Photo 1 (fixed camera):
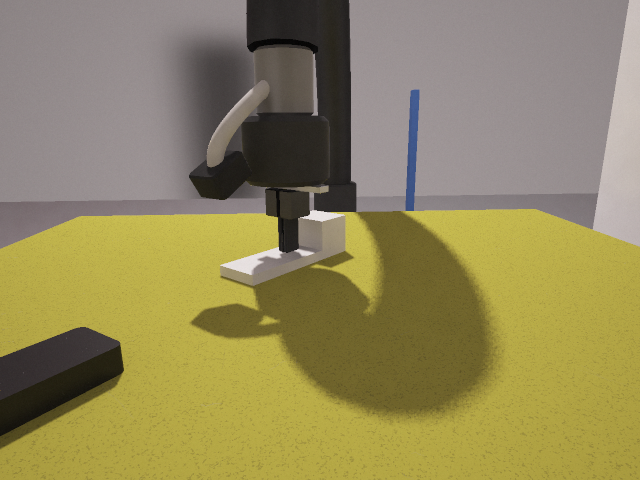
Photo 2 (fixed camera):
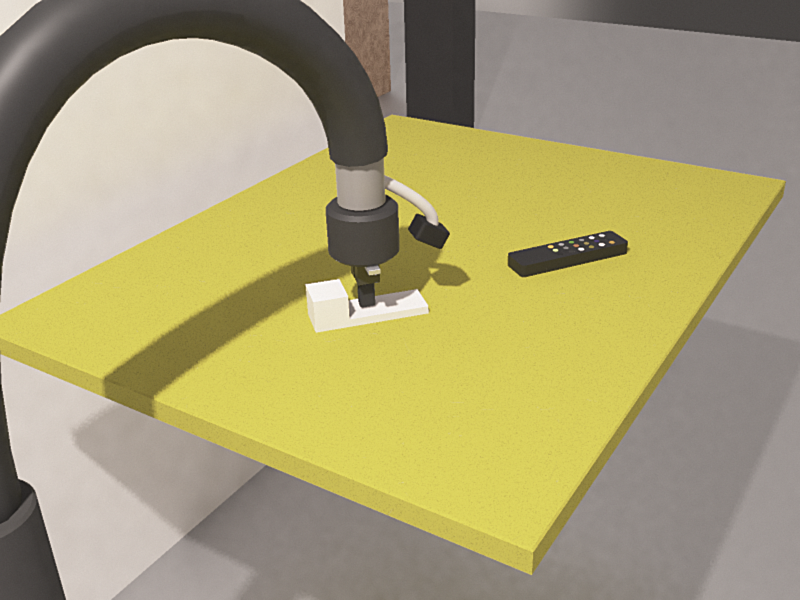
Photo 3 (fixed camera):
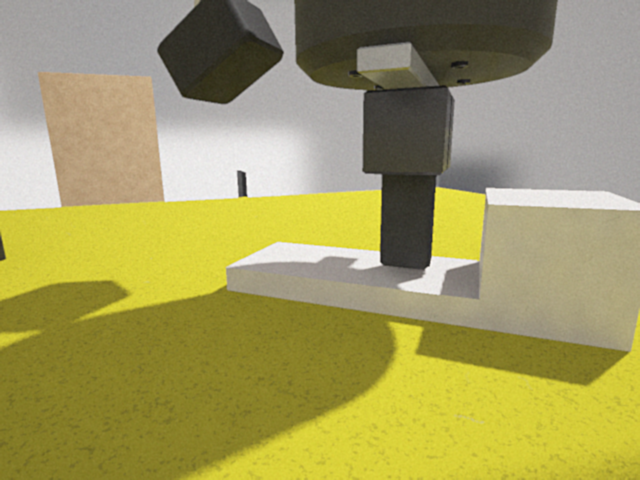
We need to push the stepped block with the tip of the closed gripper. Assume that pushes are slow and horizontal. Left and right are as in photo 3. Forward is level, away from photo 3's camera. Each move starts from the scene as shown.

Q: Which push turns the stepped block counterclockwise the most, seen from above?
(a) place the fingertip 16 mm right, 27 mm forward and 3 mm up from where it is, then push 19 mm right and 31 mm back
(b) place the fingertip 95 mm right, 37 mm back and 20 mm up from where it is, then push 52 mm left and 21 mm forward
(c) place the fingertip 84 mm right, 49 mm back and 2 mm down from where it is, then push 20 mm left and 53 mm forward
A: (c)

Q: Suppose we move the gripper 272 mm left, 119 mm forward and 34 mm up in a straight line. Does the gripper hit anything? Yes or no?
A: No

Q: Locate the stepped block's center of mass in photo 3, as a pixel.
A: (466, 264)
